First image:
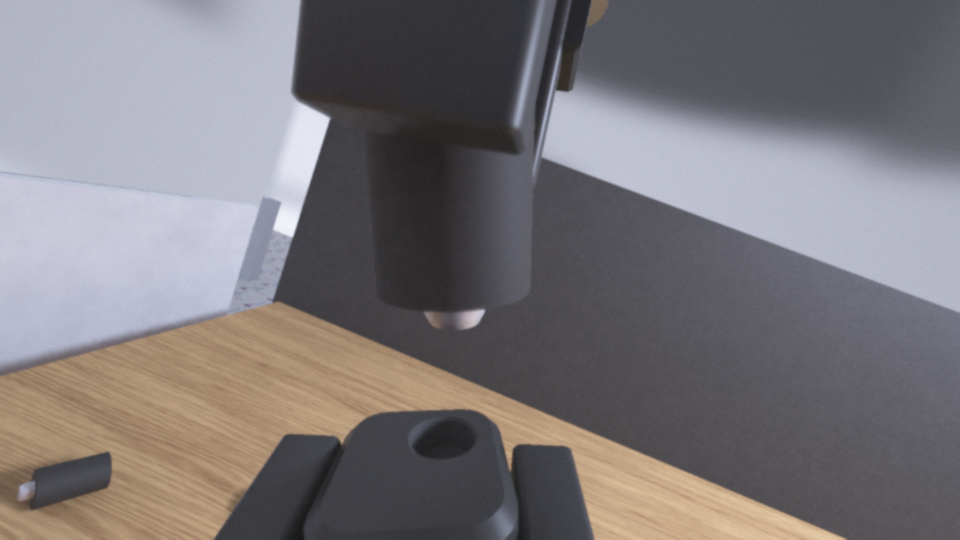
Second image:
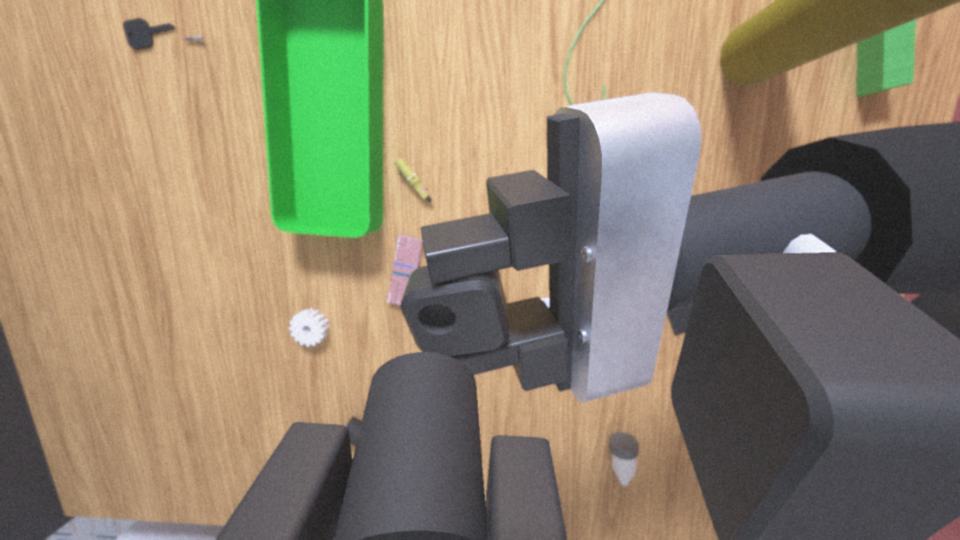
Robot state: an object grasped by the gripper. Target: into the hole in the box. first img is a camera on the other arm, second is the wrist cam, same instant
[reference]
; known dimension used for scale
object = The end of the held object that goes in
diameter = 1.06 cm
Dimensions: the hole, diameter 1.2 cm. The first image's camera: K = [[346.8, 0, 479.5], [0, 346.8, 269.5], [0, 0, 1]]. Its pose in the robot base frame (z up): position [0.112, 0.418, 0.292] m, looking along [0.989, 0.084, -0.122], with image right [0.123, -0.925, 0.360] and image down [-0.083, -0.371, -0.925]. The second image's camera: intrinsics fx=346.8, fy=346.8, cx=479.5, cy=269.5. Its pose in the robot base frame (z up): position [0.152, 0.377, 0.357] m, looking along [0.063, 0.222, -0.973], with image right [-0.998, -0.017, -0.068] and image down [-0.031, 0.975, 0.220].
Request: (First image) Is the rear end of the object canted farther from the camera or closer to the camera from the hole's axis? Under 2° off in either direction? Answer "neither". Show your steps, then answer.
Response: If it were straight, the object would be seen about 74° from end-on
It's seen about 69° from end-on
Its rear end leans 74 - 69 = 5° closer to the camera, so its tip points farther from the camera
Final answer: Closer
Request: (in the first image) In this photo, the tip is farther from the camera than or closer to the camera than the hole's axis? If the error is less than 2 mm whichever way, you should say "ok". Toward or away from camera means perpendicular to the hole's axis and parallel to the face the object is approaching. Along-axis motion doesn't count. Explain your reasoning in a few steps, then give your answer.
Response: The first image: tip at [454, 320], hole at [443, 435]
The second image: tip at [425, 369], hole at [437, 319]
Let g be the gap along the axis, d the offset away from the first image's camera, and s the offset to the right in the first image
s ≈ 2.1 mm
In the first image it looks 18.4 mm out along the axis: 0.84 g + 0.55 d - 0.01 s = 18.4
In the second image it looks -0.5 mm across the axis (right is positive): -0.91 d - 0.41 s = -0.5
Solving: g = 22.2 mm, d = -0.4 mm
Final answer: ok
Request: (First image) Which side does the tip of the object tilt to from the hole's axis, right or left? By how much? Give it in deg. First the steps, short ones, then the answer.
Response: Tip at [454, 320]
20 mm back along its center line: [452, 206]
If it were straight, that would be at [455, 206]
The difference has a component of 3.2 px left
At about 5.99 px/mm, that's 3.2 / 5.99 = 0.5 mm
Its rear end leans asin(0.5 / 20) = 1° that way, so its tip points right
Final answer: Right, 1°
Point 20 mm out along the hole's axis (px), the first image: [443, 332]
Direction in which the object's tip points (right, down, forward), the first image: [0.01, 0.98, 0.22]
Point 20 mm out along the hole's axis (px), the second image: [428, 368]
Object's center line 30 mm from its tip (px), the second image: [416, 491]
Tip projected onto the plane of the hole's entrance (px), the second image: [436, 314]
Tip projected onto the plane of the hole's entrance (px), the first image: [454, 436]
